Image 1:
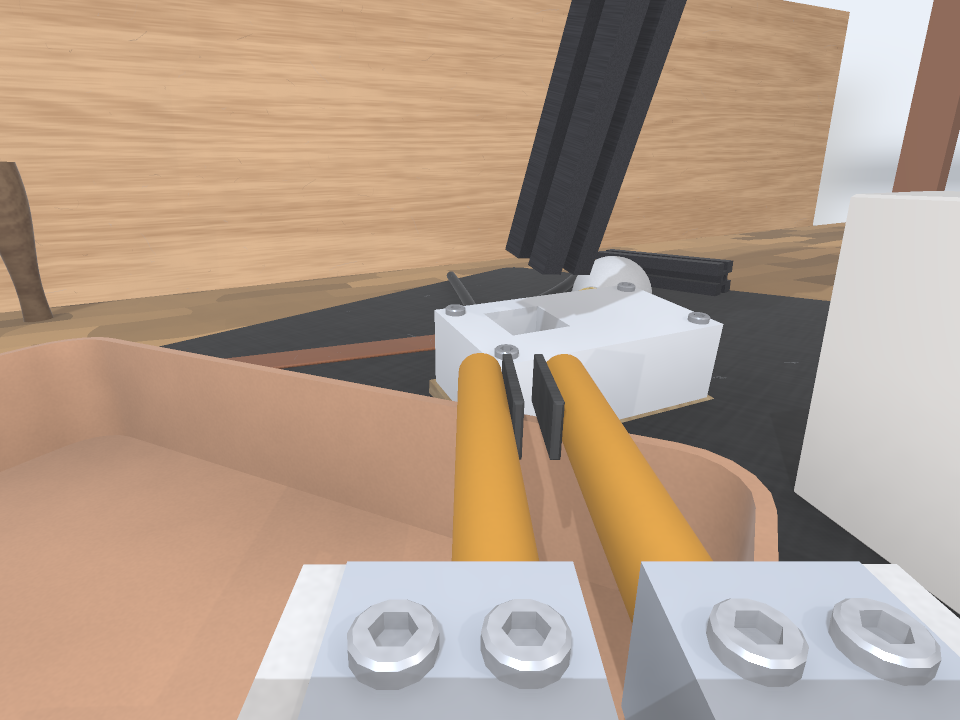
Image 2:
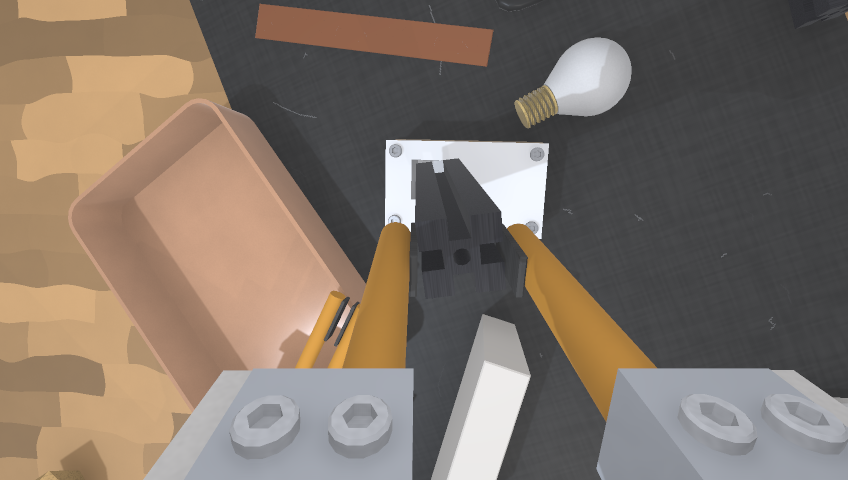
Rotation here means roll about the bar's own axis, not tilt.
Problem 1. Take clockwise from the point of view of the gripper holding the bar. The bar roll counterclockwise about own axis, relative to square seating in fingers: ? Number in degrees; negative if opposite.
8
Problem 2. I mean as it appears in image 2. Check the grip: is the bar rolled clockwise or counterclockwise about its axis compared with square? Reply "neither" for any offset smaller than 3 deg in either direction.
Counterclockwise
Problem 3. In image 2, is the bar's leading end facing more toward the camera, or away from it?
Away
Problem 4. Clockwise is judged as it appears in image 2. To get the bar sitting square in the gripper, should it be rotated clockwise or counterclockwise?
Clockwise
